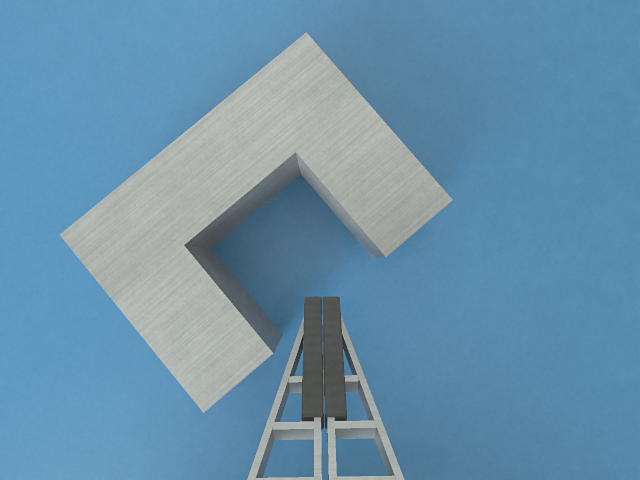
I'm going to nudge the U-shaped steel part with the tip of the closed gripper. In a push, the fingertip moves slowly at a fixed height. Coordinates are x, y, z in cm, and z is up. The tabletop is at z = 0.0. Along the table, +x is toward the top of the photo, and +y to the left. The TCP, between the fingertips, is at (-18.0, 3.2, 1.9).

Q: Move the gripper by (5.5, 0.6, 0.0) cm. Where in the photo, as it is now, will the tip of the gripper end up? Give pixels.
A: (302, 121)

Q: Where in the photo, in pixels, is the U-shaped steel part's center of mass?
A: (253, 211)

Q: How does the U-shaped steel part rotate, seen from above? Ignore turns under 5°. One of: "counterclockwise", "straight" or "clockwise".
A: counterclockwise

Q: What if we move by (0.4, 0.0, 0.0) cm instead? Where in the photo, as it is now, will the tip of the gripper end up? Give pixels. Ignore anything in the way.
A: (322, 289)

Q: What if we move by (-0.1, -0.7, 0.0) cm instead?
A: (345, 306)

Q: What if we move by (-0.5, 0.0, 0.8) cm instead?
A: (322, 323)

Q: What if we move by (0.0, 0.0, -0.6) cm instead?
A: (322, 302)

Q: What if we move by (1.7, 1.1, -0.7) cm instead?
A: (286, 247)
